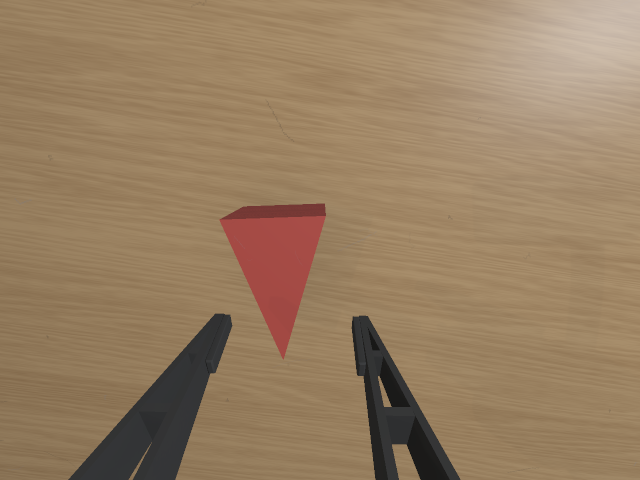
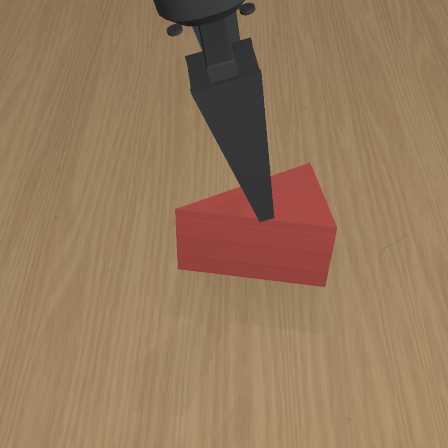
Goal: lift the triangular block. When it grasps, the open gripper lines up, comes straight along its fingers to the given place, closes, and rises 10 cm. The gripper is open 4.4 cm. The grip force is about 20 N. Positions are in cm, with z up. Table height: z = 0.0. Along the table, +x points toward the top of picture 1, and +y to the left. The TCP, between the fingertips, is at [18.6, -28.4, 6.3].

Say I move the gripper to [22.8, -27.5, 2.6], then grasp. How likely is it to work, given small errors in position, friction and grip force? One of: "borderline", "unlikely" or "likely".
unlikely

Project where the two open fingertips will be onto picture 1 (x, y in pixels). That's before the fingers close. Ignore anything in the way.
[229, 193] and [326, 195]

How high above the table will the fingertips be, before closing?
2.6 cm
